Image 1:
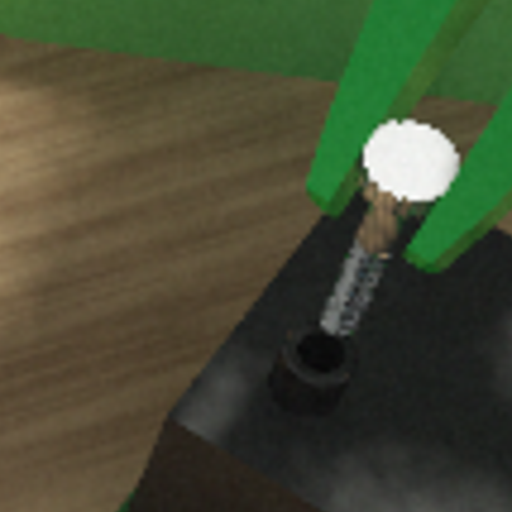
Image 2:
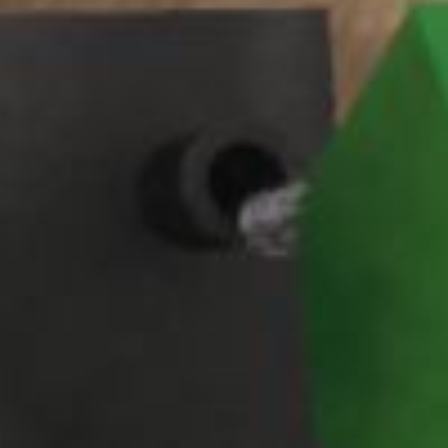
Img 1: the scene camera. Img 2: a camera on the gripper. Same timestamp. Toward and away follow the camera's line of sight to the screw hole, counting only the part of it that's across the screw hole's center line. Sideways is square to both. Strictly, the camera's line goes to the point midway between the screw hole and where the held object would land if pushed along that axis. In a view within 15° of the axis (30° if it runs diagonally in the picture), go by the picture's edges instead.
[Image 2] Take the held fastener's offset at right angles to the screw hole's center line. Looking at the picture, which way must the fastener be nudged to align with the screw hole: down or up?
Up
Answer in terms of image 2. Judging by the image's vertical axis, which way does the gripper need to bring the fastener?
Up
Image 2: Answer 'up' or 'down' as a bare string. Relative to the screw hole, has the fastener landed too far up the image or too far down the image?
down
